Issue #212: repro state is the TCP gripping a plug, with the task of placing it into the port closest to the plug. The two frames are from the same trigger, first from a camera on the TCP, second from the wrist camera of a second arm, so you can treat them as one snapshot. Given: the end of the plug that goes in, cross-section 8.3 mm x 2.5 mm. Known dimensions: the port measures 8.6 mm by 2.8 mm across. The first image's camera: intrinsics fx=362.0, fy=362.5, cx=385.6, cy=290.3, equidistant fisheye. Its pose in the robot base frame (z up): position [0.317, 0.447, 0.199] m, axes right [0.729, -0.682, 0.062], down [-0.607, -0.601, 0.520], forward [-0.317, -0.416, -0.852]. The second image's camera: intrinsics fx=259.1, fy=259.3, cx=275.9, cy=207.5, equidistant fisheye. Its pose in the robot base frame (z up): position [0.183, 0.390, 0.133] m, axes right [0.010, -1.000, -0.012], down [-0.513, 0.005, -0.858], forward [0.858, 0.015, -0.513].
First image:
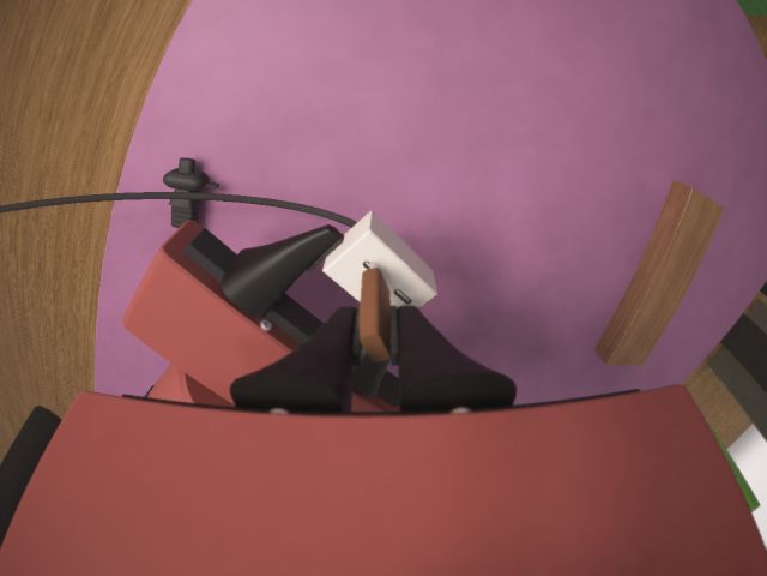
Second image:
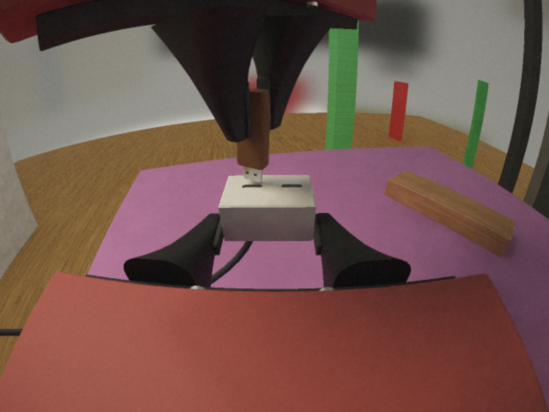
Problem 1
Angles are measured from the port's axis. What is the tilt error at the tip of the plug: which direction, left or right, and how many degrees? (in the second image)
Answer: Left, 2.8°

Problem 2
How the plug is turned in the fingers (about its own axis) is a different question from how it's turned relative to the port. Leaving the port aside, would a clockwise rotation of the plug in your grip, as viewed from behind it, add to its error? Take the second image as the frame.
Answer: No

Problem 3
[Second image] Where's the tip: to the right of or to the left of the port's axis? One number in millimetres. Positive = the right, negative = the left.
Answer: 0.5

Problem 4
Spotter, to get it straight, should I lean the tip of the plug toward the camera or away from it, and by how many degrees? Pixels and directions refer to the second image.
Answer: Toward the camera, 1.8°

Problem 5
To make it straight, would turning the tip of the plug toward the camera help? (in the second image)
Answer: Yes

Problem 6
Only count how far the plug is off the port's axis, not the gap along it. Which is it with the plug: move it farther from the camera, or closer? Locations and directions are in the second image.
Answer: Move it closer to the camera, 1.7 mm.

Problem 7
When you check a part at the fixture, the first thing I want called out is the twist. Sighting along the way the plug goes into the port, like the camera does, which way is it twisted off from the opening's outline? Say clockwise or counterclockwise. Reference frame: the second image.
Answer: clockwise
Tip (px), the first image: [376, 270]
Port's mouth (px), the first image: [372, 269]
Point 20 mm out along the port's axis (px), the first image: [370, 303]
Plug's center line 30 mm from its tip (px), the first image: [375, 331]
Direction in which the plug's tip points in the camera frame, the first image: [-0.01, -0.62, 0.79]
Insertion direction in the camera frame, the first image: [0.00, -0.57, 0.82]
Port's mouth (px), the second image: [252, 186]
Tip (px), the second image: [252, 179]
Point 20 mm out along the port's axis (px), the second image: [248, 140]
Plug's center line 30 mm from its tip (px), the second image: [252, 108]
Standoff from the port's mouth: 2.2 mm
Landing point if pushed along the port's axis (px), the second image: [253, 184]
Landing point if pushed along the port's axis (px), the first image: [376, 267]

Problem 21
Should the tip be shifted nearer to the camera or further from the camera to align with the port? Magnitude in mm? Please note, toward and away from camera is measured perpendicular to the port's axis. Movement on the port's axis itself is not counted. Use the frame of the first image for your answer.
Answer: Further, 1.1 mm

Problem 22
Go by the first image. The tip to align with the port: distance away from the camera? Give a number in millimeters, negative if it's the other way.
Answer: 1.1
